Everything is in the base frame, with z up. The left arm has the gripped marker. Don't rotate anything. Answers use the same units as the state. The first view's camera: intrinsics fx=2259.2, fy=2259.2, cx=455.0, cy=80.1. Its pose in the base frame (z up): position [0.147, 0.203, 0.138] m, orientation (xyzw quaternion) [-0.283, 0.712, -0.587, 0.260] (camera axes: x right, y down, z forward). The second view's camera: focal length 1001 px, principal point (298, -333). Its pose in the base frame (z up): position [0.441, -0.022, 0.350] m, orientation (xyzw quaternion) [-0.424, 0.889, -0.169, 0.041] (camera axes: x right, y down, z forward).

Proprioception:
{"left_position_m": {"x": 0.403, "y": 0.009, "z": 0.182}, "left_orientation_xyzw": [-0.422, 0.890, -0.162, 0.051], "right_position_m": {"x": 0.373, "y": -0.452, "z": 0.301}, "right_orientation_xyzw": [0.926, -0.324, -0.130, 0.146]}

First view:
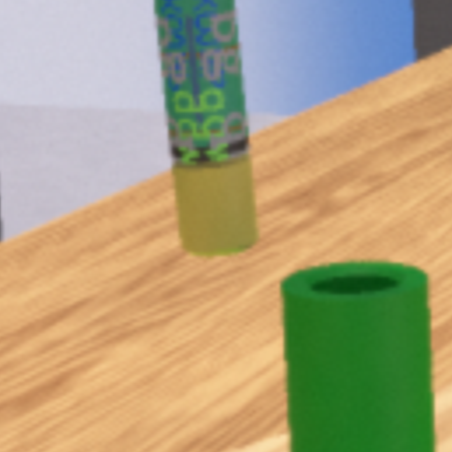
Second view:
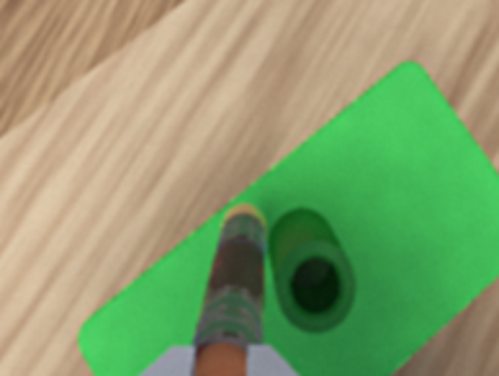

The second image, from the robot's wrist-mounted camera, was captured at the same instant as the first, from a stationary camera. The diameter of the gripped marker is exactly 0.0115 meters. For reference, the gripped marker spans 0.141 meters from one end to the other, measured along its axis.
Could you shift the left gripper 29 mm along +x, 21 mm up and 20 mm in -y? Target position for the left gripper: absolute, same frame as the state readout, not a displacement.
{"x": 0.432, "y": -0.011, "z": 0.203}

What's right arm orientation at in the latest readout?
[0.926, -0.324, -0.130, 0.146]
